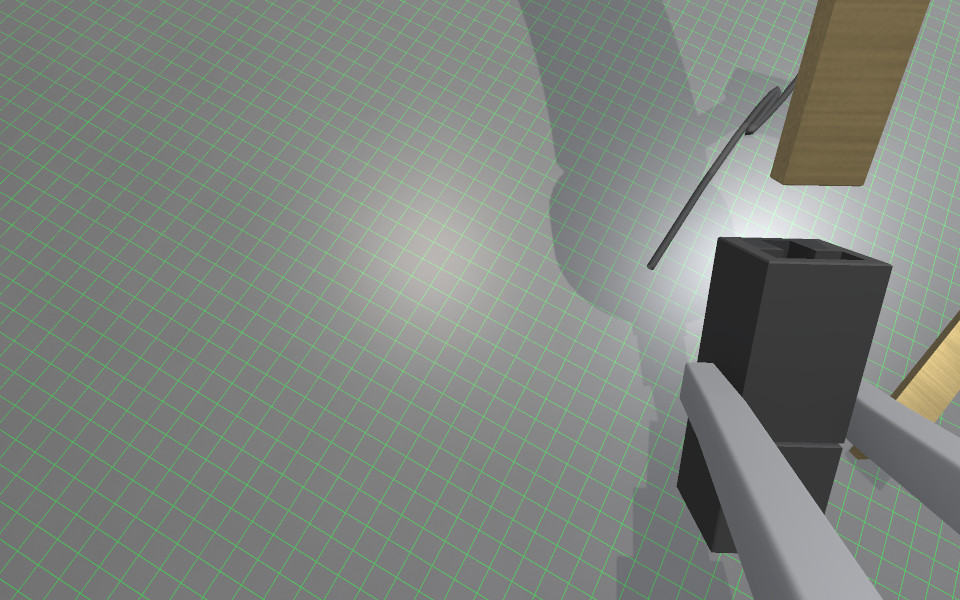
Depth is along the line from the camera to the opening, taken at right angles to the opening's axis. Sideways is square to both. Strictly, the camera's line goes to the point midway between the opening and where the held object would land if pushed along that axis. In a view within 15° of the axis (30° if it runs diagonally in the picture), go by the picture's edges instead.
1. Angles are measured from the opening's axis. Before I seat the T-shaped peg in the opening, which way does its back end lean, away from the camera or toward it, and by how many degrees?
Toward the camera, by 9 degrees.

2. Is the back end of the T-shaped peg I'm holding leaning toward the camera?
Yes.

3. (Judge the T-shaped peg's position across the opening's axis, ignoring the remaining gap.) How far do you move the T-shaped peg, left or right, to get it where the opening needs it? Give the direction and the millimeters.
2.1 mm right

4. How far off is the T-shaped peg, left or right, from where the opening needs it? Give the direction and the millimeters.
2.1 mm left

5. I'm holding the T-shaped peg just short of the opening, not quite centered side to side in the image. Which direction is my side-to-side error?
Leftward.

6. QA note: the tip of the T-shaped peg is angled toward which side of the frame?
Left
